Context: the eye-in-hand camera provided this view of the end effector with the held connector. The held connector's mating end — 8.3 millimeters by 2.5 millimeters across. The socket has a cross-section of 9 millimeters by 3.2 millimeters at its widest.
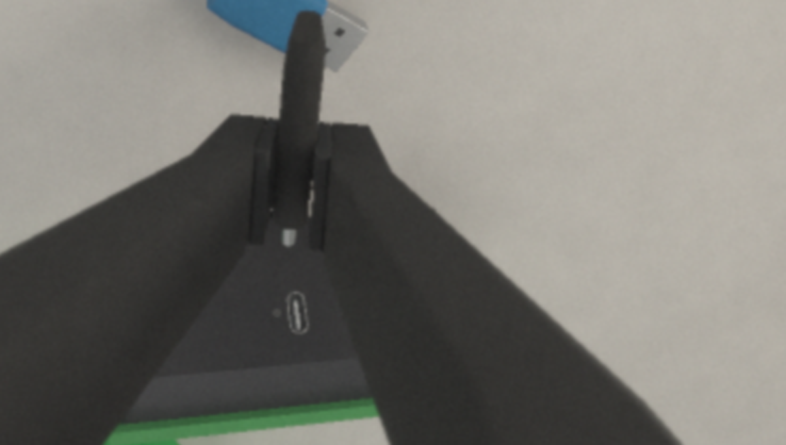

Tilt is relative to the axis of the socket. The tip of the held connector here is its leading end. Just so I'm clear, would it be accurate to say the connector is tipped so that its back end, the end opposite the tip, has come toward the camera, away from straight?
Yes

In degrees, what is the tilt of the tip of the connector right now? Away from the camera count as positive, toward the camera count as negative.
+2°

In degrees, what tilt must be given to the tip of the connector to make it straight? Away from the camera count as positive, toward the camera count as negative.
-2°

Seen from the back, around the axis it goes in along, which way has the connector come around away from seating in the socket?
Clockwise

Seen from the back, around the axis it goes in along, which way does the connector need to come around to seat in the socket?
Counterclockwise

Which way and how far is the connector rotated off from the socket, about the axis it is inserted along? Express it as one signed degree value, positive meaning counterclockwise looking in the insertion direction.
-12°

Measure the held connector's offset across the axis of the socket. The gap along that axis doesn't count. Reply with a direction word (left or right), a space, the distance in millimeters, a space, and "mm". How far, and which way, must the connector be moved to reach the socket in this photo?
right 2.6 mm

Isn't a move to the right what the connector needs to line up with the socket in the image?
Yes

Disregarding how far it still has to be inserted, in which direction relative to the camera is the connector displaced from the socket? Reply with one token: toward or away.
toward

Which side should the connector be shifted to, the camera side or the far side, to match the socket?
The far side, 8.0 mm.
